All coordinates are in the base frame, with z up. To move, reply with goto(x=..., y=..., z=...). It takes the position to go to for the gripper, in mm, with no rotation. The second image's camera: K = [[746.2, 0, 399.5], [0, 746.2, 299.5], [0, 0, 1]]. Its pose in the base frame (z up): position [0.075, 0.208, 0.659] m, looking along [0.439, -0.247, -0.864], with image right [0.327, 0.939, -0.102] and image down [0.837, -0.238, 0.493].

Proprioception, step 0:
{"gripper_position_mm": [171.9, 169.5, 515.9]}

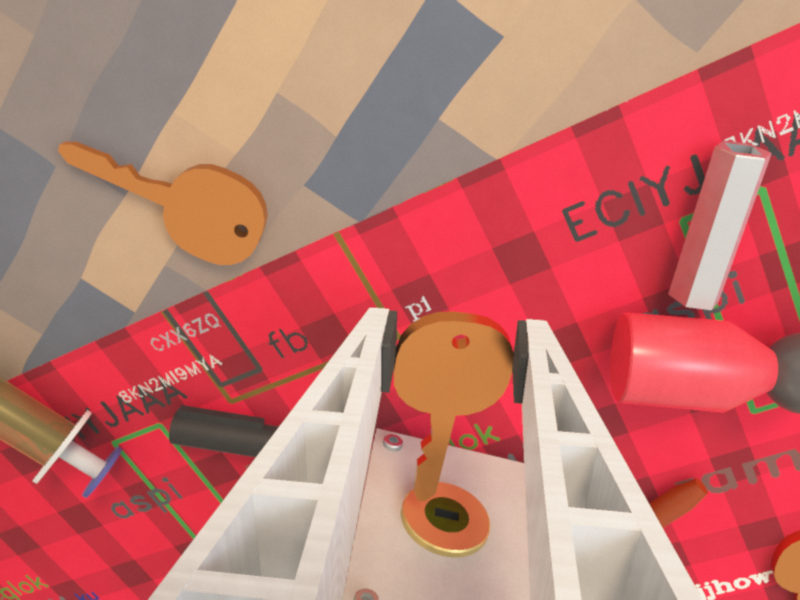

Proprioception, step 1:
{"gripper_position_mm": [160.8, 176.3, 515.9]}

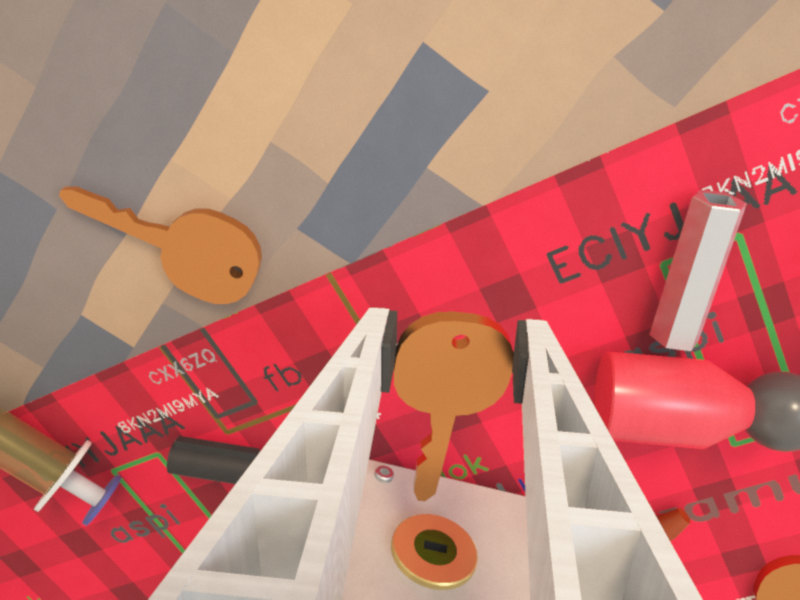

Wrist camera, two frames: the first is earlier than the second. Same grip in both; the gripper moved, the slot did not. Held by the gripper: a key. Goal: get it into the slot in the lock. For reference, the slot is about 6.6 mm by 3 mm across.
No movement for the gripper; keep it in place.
goto(x=160.8, y=176.3, z=515.9)
